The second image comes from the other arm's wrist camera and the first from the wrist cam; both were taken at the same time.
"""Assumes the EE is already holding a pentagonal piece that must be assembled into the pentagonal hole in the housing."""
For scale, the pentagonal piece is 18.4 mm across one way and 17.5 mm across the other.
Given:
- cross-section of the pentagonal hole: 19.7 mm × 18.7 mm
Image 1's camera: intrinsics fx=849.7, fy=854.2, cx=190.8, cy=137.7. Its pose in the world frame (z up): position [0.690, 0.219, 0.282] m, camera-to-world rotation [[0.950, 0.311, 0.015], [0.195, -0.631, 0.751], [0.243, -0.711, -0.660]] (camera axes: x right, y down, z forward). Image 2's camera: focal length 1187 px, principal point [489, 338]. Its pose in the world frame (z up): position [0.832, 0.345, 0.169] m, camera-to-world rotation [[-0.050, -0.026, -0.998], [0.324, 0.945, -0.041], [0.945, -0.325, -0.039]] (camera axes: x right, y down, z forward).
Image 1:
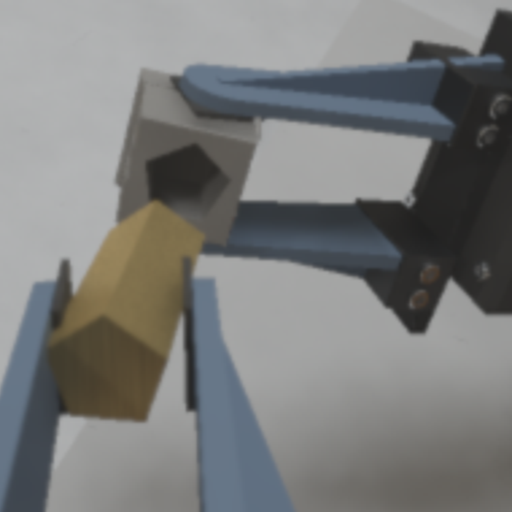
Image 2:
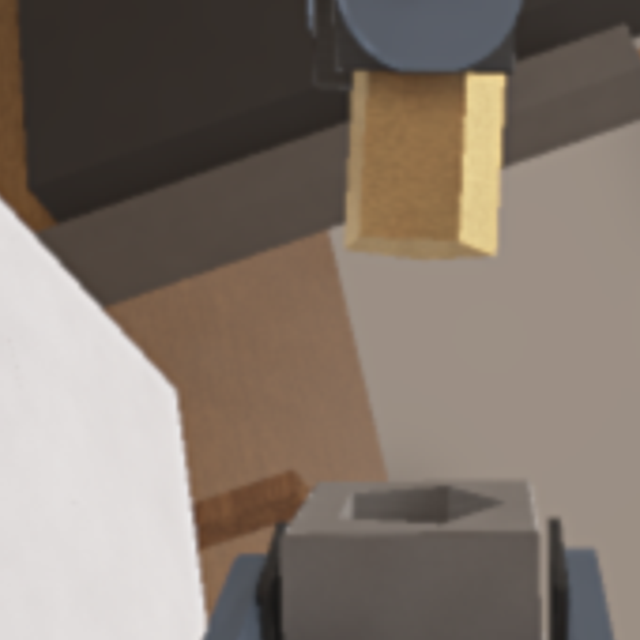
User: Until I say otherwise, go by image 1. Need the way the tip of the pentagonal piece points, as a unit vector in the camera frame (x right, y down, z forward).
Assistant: [0.14, -0.31, 0.94]
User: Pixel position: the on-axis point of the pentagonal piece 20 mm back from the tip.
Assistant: [136, 298]
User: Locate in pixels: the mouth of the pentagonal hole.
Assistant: [184, 183]
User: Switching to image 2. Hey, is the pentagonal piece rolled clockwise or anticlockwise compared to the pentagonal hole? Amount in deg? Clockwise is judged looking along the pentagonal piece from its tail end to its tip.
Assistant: 14.8° anticlockwise
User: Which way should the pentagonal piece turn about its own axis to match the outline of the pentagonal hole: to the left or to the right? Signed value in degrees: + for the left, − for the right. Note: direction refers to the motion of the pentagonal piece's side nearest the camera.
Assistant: 14.8
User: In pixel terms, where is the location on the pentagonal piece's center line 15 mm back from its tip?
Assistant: [423, 124]
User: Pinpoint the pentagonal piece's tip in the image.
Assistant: [416, 249]
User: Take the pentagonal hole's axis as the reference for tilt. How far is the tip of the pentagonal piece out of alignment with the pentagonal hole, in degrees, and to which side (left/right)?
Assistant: 4.2 degrees, left
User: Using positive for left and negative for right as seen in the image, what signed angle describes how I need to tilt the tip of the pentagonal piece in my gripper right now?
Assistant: -4.2°
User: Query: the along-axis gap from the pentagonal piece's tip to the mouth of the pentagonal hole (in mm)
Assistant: 29
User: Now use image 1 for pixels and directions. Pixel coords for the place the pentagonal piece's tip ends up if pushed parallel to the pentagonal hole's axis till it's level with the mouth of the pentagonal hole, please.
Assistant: [161, 177]
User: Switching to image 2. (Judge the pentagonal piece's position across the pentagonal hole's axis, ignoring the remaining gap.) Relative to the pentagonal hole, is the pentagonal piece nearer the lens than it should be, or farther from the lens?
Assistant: Farther
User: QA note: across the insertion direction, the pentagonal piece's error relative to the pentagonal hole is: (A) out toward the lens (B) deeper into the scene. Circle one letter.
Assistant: B
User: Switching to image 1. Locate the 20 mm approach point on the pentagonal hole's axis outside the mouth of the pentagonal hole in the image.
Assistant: [184, 229]
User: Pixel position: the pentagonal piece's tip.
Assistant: [157, 247]
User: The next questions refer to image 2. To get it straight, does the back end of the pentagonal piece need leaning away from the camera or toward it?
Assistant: Toward the camera
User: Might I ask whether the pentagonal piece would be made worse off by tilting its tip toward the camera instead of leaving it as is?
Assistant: Yes
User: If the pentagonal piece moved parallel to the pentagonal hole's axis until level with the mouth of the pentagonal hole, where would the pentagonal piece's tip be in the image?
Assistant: [422, 493]
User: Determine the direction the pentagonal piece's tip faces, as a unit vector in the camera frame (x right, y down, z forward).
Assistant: [-0.05, 1.00, -0.07]
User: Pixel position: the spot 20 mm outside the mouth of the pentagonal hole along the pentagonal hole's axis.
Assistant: [413, 332]
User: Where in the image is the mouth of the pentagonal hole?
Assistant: [417, 504]
